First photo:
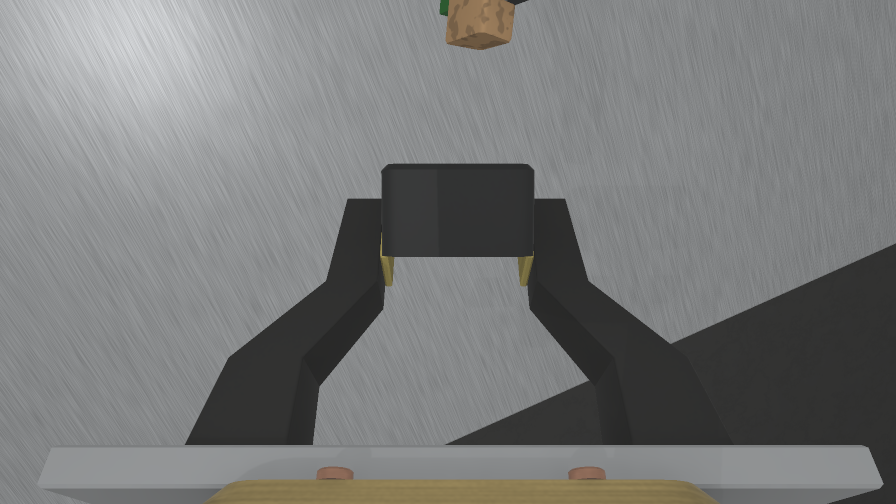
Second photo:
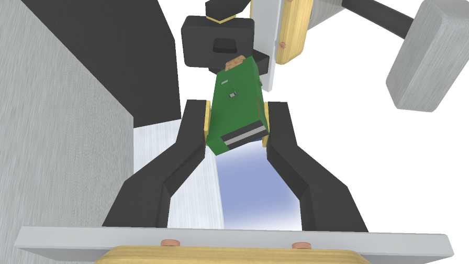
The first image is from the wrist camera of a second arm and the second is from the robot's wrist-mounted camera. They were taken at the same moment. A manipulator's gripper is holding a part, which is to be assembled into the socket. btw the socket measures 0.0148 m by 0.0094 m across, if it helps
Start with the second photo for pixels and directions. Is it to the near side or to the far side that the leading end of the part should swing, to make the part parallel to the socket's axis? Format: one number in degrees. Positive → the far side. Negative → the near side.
-6
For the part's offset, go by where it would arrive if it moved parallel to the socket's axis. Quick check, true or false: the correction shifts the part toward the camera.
False
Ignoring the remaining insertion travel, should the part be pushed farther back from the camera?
Yes.
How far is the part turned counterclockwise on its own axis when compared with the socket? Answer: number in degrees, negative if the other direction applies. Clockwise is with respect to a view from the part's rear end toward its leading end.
+30
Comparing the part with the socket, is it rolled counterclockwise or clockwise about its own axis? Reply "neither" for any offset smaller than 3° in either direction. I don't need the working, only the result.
Counterclockwise
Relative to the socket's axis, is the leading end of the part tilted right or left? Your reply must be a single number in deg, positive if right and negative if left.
-3
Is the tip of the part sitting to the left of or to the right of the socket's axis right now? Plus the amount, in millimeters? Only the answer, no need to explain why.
Right, 8.5 mm
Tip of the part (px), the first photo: (479, 42)
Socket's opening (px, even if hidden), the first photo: (469, 170)
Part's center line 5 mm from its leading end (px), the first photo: (482, 13)
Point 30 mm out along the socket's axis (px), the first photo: (470, 16)
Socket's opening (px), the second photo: (224, 46)
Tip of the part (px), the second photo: (237, 64)
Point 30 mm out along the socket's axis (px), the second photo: (219, 73)
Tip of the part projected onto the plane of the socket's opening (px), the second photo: (239, 44)
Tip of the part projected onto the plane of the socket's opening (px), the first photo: (478, 166)
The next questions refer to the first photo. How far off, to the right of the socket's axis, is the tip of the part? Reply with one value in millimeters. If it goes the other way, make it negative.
+1.7
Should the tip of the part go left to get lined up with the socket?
Yes
